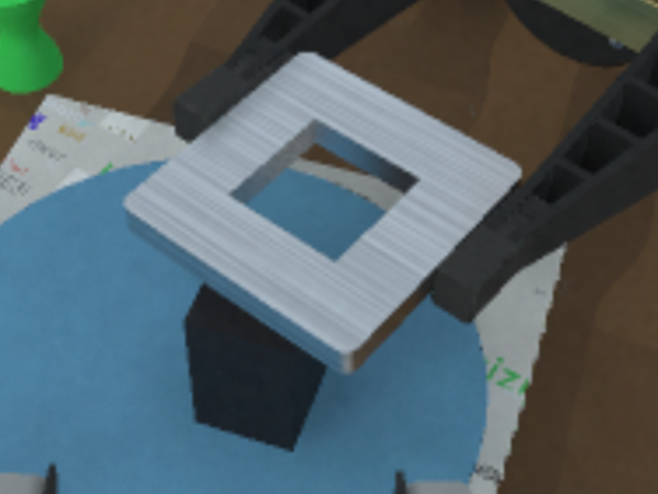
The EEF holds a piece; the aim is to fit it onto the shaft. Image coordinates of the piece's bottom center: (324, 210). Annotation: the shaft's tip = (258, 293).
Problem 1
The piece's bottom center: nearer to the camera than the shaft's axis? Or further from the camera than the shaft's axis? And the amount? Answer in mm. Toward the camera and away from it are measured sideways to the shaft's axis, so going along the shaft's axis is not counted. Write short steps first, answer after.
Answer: Bottom at (324, 210), shaft at (258, 293)
Gap along the axis ≈ 10.5 mm
Pushed straight on, it lands at (324, 240)
Its miss has a component of 52.5 px further from the camera
Scale that way ≈ 3.5 px/mm
Offset = 52.5 / 3.5 = 15.0 mm
=> Further, 15.0 mm

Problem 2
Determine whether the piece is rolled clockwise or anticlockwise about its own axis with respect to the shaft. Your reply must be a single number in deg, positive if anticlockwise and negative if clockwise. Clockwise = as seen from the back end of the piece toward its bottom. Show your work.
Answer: Across its bottom, its midline runs from (218, 145) to (441, 281)
Matched to the shaft, that would run from (192, 177) to (464, 244)
So it's rolled about 21° clockwise
=> -21

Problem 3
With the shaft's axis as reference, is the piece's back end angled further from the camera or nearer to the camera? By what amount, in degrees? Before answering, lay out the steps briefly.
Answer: If it were straight, the piece would be seen about 40° from end-on
It's seen about 41° from end-on
Its back end leans 41 - 40 = 1° further from the camera, so its bottom points nearer to the camera
=> Further, 1°

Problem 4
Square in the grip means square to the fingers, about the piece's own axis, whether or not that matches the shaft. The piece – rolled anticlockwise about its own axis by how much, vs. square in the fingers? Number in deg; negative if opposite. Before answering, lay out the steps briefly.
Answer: Across its bottom, its midline runs from (218, 145) to (441, 281)
Square in the fingers, that would run from (218, 145) to (441, 281)
So it's rolled about 0°
=> 0

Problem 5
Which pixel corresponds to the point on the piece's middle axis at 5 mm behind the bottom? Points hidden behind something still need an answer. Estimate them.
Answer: (324, 196)

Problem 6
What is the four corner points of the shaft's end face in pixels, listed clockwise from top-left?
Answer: (225, 237), (330, 265), (293, 353), (183, 321)

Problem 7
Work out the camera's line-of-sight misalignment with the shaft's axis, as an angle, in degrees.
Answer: 37°

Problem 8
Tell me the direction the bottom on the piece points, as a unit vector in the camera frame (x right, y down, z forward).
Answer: [0.05, 0.71, 0.70]
